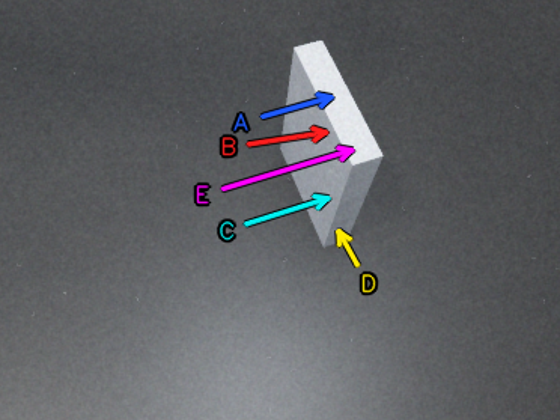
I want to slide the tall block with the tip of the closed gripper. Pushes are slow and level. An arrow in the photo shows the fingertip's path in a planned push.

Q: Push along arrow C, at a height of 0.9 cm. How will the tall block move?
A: It slides, and turns counterclockwise by about 25° (seen from above).
